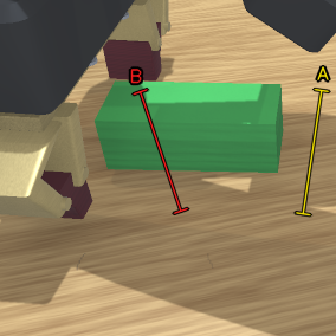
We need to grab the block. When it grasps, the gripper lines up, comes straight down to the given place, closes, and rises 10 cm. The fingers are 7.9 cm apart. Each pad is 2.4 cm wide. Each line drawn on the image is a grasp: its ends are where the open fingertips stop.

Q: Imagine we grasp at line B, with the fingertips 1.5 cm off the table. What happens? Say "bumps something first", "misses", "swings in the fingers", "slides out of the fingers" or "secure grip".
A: secure grip
